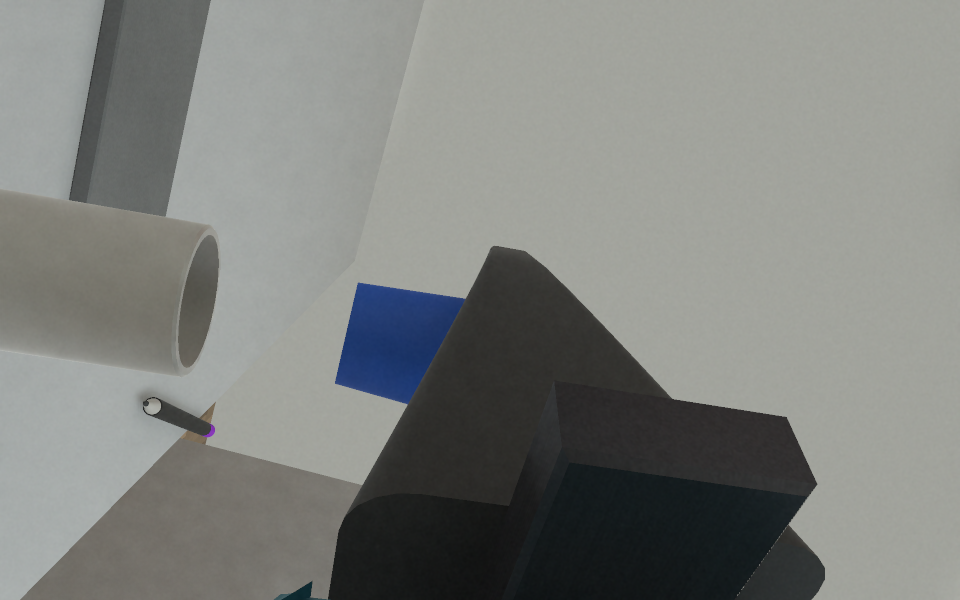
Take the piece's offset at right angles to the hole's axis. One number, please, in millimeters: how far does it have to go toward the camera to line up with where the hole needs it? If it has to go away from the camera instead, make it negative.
+6.1 mm
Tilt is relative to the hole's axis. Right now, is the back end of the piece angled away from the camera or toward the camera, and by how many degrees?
Away from the camera, 2 degrees
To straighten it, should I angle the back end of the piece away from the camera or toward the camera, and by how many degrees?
Toward the camera, 2 degrees
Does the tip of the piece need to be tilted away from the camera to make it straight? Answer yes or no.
yes
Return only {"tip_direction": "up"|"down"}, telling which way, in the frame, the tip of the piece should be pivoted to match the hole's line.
{"tip_direction": "down"}
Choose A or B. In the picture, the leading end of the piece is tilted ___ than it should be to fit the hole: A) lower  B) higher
B
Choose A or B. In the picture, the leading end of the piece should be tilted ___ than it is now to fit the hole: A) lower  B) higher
A
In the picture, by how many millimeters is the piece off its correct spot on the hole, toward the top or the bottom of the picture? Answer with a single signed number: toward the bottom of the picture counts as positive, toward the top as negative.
+1.1 mm
